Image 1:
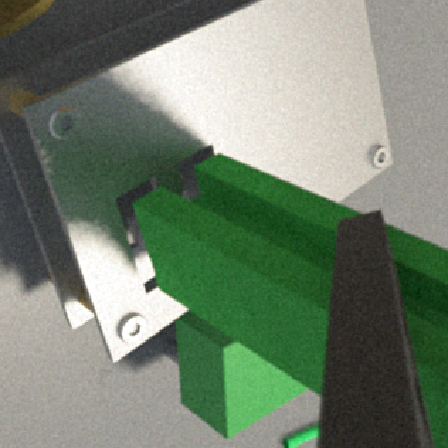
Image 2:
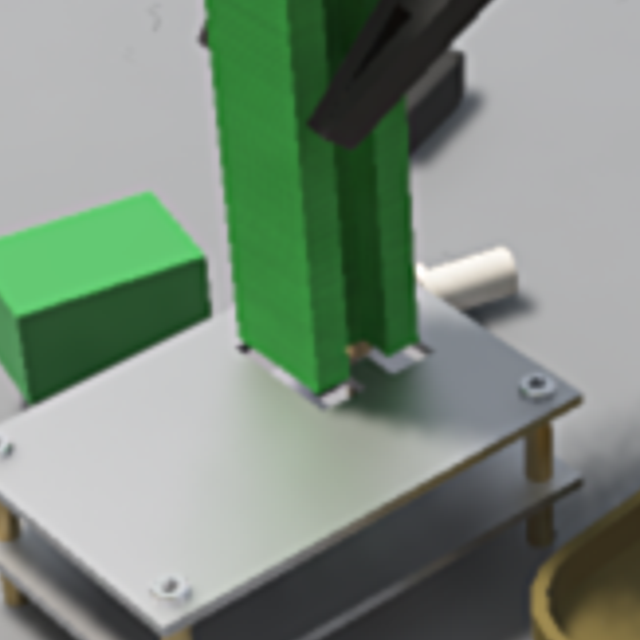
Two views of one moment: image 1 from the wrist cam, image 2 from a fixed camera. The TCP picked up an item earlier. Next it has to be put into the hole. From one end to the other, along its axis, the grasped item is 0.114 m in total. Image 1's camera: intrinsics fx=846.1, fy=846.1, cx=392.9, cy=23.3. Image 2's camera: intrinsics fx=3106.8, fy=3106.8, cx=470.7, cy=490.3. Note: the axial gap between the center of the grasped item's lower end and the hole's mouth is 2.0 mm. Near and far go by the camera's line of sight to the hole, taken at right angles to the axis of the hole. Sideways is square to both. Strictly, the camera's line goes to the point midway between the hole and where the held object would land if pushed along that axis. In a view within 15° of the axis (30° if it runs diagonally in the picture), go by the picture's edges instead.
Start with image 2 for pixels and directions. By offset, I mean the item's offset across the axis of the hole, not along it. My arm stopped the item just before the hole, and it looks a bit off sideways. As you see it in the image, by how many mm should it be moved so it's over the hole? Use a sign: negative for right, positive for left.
-0.9 mm
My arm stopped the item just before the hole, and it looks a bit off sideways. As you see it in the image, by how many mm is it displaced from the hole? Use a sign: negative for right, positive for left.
+0.9 mm
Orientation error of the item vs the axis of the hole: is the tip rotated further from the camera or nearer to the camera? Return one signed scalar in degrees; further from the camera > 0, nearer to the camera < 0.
0
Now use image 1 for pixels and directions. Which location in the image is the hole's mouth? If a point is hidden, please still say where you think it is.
(179, 217)
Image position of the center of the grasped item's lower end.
(188, 219)
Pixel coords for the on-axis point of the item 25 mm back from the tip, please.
(260, 257)
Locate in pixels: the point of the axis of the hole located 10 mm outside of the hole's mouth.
(206, 232)
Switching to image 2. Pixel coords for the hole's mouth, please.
(334, 349)
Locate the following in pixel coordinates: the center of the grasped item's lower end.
(328, 341)
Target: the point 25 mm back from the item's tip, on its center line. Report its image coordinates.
(319, 222)
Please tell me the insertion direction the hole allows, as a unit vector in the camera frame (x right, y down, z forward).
[0.03, 0.78, 0.63]
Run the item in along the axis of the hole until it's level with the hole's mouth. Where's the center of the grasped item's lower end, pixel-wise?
(329, 350)
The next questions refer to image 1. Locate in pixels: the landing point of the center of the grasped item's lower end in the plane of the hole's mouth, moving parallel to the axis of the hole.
(183, 216)
